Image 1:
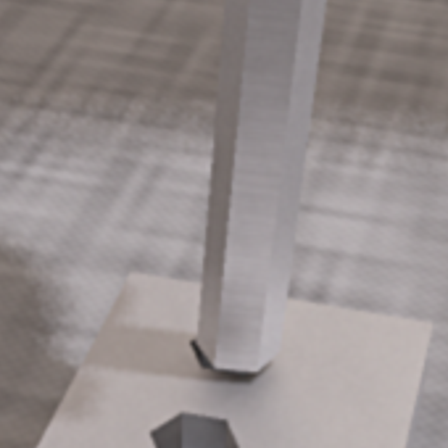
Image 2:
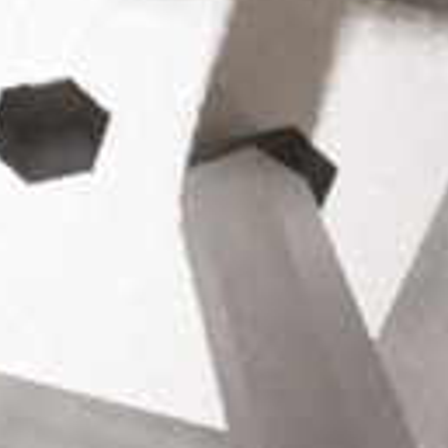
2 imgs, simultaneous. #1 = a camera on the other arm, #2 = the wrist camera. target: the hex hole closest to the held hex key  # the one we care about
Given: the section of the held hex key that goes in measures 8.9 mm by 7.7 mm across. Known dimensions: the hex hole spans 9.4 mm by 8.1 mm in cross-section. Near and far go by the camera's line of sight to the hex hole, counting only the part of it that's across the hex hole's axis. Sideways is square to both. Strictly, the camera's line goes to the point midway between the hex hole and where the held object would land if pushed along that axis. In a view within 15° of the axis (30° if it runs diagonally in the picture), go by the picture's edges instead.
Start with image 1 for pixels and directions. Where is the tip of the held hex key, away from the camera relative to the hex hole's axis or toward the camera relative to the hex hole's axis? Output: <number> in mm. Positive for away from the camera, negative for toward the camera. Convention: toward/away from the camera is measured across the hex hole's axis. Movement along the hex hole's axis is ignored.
-2.0

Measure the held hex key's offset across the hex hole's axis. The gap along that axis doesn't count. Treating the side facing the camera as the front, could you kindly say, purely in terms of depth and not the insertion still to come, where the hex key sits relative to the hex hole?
In front of it

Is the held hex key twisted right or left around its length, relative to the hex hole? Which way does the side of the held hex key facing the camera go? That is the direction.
right

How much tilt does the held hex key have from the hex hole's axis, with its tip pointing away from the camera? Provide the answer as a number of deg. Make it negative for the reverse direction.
0.7
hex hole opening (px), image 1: [231, 349]
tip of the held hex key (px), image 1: [237, 350]
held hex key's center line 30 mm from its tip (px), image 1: [265, 95]
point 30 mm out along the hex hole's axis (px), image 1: [243, 95]
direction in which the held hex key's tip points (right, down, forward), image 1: [-0.09, 0.76, 0.65]
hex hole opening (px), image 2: [268, 183]
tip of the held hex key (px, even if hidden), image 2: [240, 199]
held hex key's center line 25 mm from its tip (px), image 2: [309, 413]
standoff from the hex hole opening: 1.4 mm
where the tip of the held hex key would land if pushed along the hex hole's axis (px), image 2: [236, 190]
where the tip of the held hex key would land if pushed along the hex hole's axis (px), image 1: [237, 361]

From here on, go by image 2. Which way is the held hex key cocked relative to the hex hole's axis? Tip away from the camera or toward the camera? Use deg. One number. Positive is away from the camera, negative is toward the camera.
-1.9

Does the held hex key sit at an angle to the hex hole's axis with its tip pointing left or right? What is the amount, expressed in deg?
right, 1.7°

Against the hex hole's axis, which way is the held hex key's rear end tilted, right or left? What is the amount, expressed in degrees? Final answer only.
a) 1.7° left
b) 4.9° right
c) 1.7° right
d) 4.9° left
a
